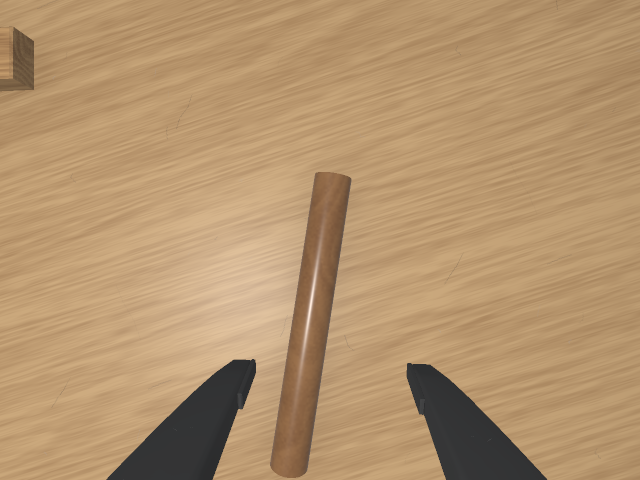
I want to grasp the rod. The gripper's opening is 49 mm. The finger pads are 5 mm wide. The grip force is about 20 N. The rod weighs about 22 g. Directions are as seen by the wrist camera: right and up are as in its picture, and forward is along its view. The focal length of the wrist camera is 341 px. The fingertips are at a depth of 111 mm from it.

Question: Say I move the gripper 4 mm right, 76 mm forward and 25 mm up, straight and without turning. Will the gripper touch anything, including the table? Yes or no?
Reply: Yes

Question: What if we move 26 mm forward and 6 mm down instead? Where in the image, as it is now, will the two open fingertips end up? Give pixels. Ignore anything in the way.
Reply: (268, 355) and (389, 358)

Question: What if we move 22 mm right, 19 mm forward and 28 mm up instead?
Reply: (322, 275) and (451, 277)
